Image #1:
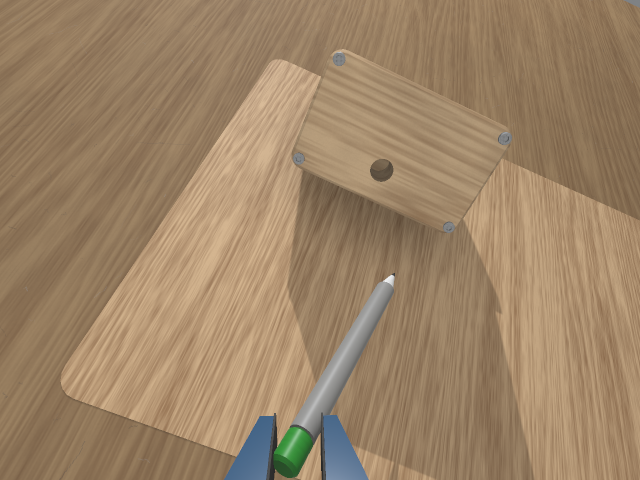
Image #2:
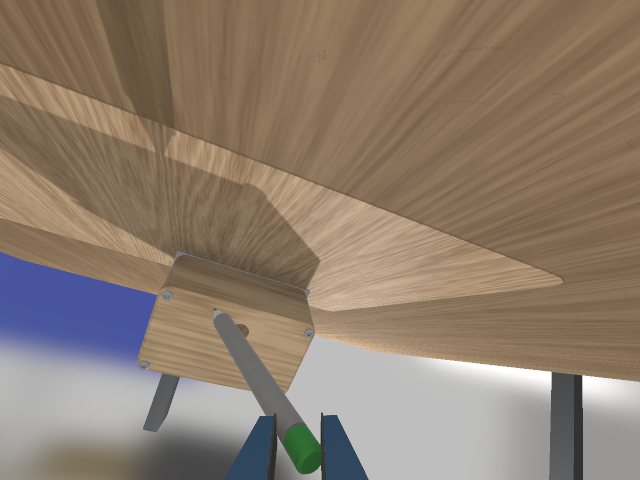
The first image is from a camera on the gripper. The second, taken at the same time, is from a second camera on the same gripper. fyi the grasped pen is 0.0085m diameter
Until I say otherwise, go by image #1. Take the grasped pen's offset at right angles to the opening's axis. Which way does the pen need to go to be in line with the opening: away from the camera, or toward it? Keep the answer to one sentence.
It needs to go toward the camera.

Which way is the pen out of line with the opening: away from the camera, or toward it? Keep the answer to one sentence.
It is out of line away from the camera.

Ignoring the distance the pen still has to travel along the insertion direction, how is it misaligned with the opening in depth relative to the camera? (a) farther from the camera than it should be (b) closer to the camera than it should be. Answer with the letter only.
a

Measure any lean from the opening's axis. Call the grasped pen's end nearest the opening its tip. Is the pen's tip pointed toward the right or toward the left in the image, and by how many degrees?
Toward the right, 21°

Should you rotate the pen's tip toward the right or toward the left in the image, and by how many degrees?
Toward the left, 21°

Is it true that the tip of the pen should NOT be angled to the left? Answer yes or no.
no
